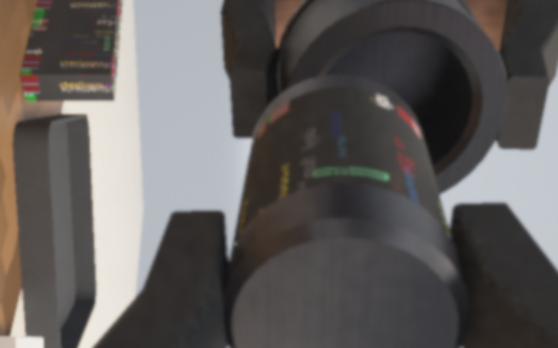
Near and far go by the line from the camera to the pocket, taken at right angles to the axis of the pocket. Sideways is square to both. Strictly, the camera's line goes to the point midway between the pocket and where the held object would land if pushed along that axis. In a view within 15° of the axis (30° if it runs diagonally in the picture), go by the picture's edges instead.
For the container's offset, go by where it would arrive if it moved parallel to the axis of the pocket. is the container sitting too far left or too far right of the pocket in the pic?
too far left
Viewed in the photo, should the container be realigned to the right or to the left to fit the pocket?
Right
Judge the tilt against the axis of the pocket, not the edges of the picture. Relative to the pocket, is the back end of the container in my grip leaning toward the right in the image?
No
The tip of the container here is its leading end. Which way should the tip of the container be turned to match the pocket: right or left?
Left
